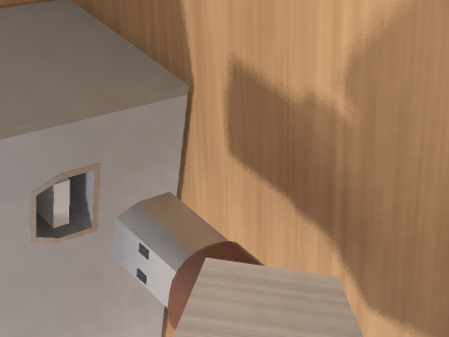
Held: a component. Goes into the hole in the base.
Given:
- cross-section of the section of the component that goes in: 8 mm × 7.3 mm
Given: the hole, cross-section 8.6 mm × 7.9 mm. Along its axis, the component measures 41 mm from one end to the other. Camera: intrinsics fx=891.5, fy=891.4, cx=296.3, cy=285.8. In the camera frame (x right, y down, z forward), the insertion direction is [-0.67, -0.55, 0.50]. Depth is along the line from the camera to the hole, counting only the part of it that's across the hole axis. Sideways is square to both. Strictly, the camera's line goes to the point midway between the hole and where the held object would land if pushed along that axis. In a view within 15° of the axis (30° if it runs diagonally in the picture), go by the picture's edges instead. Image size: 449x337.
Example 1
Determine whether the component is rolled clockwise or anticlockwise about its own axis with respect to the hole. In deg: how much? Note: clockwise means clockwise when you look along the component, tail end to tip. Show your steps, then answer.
Across its tip, its midline runs from [113, 236] to [165, 218]
Matched to the hole, that would run from [113, 236] to [165, 218]
So it's rolled about 0°
Final answer: 0°
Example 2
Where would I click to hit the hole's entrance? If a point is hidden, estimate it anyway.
[65, 207]
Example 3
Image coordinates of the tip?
[140, 227]
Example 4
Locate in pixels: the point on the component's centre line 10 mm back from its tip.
[192, 274]
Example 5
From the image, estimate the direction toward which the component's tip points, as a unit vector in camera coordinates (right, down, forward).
[-0.67, -0.55, 0.50]
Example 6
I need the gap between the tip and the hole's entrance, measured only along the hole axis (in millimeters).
10.8 mm
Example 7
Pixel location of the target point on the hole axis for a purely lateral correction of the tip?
[115, 255]
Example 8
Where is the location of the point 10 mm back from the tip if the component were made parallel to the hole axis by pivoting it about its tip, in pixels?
[192, 274]
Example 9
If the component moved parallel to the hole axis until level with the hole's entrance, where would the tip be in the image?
[88, 181]
